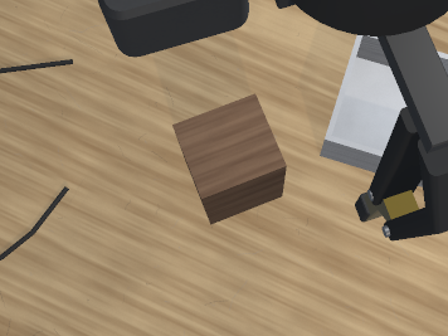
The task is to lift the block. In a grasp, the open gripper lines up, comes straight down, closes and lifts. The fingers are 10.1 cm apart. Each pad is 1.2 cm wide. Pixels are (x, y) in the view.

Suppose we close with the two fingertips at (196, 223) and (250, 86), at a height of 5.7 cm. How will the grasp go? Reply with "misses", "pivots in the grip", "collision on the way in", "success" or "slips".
success
